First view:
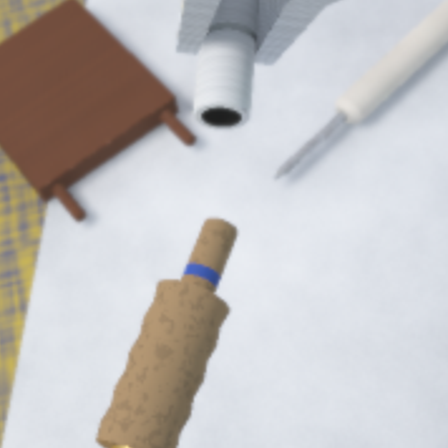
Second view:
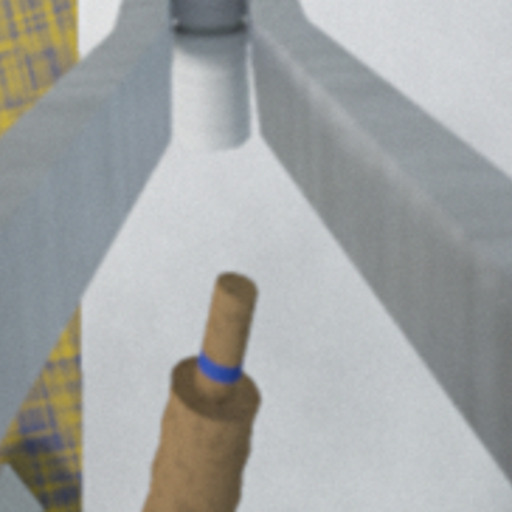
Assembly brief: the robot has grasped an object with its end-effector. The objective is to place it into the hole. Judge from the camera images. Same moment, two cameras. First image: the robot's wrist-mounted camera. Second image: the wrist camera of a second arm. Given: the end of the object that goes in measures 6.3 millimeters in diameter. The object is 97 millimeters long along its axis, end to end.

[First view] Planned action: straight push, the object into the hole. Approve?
Not yet. Tilt the object's back end 15 degrees to the right and 3 degrees further from the camera, pivoting on its tip. Move the object 2 mm to the left and 1 mm nearer to the camera. Then guide it straight in.
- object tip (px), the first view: [221, 226]
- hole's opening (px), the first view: [221, 117]
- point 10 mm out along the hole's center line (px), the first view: [216, 167]
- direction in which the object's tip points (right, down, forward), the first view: [0.40, -0.86, 0.32]
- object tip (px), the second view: [237, 284]
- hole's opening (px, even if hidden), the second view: [215, 136]
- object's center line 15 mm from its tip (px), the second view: [214, 392]
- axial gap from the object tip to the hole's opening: 21 mm
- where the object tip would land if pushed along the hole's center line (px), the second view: [229, 133]
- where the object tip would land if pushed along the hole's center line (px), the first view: [230, 120]
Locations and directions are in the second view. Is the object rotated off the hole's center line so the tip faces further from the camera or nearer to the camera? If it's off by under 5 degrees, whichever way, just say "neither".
neither
